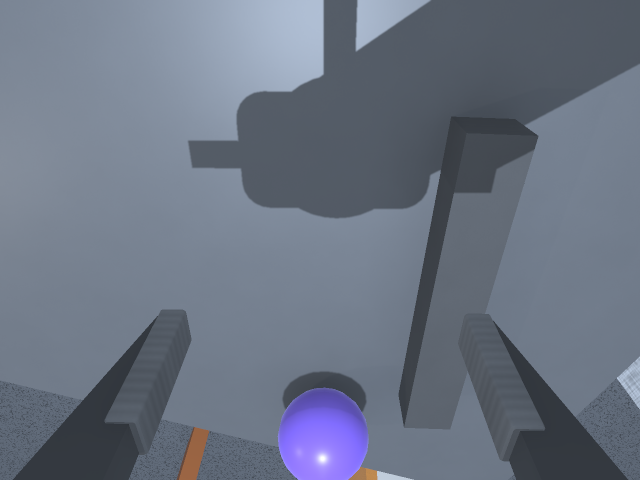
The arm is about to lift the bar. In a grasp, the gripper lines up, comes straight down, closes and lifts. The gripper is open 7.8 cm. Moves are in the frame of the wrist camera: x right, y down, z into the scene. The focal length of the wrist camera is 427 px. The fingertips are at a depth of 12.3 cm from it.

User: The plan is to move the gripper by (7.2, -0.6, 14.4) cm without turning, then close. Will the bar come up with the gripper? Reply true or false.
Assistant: true

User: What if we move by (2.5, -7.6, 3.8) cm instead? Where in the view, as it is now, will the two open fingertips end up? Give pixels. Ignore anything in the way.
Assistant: (286, 103) and (493, 104)

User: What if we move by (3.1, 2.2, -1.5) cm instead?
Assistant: (295, 425) and (606, 430)

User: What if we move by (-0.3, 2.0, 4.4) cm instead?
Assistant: (214, 355) and (414, 358)

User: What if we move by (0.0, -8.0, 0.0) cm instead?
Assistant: (189, 49) and (460, 50)

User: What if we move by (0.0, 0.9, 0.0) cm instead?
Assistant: (189, 356) and (460, 360)

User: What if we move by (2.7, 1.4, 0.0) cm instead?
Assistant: (284, 373) and (556, 377)

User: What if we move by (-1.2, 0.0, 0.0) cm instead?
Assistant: (148, 325) and (419, 329)
